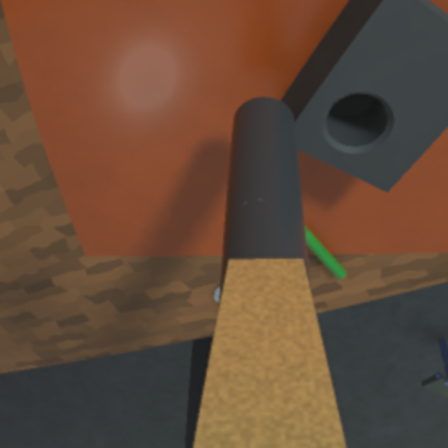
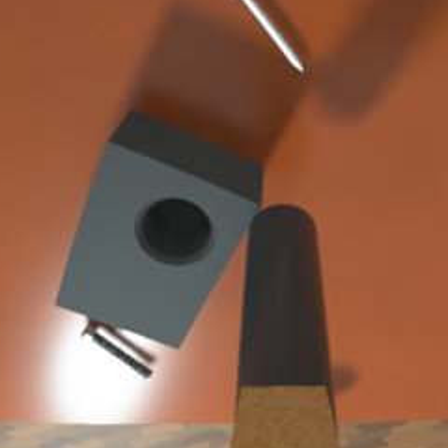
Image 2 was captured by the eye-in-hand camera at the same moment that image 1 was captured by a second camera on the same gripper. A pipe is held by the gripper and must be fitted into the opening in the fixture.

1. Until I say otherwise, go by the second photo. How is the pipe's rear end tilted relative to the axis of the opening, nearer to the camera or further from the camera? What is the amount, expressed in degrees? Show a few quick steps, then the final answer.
Tip at [282, 233]
50 mm back along its center line: [284, 337]
If it were straight, that would be at [284, 337]
The difference has a component of 0.0 px nearer to the camera
At about 2.84 px/mm, that's 0.0 / 2.84 = 0.0 mm
Its rear end leans asin(0.0 / 50) = 0° that way
Final answer: 0°
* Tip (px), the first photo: [263, 123]
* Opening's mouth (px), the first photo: [358, 123]
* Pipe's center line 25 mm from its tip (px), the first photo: [263, 163]
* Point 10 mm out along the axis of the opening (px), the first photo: [362, 138]
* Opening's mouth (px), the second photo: [175, 232]
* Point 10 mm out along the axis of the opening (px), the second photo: [170, 248]
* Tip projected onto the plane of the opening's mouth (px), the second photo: [282, 231]
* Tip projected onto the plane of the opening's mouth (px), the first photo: [263, 121]
